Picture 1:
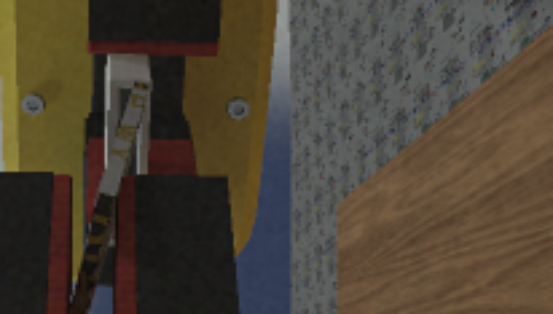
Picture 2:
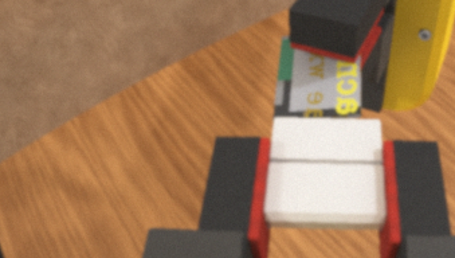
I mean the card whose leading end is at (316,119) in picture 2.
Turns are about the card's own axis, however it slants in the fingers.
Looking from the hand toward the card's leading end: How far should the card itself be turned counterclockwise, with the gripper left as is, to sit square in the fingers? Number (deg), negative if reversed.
11
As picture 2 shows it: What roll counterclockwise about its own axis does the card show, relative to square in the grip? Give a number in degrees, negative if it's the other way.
11
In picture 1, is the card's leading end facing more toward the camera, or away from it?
away
